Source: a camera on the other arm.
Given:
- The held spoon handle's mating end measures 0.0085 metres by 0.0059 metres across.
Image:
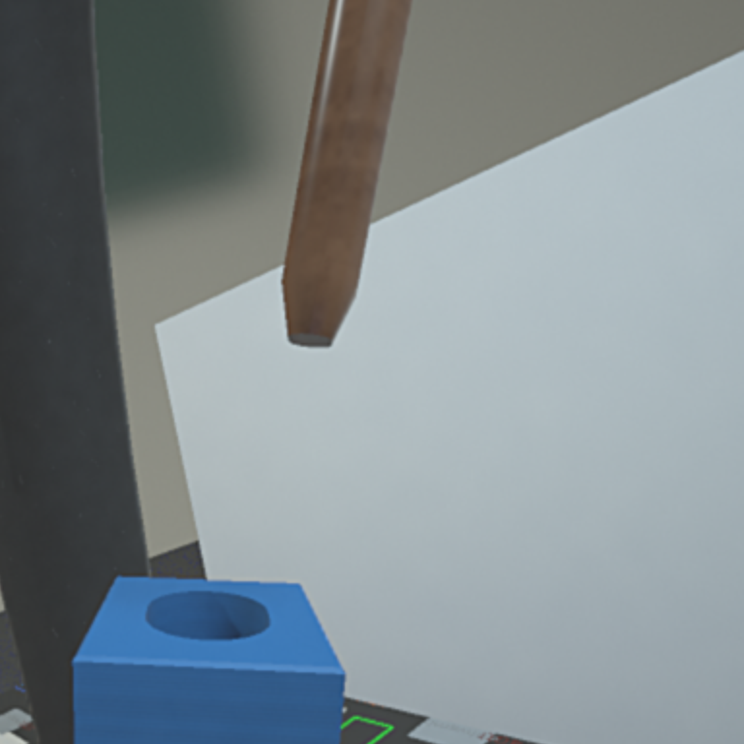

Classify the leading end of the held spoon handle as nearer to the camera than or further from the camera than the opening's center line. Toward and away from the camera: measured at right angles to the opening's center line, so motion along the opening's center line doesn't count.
Nearer
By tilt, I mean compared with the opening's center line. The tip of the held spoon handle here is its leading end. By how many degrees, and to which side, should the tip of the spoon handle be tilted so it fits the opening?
7° to the right
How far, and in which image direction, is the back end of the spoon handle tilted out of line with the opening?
7° to the right
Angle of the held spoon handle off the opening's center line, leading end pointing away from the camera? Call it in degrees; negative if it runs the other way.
-6
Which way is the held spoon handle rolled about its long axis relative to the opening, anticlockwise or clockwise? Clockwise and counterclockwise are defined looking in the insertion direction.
Clockwise
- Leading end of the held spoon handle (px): (309, 341)
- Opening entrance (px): (207, 612)
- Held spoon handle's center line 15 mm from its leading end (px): (346, 138)
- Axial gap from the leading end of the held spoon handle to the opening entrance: 25.3 mm
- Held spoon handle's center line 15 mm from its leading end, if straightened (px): (324, 128)
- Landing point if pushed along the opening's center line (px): (289, 636)
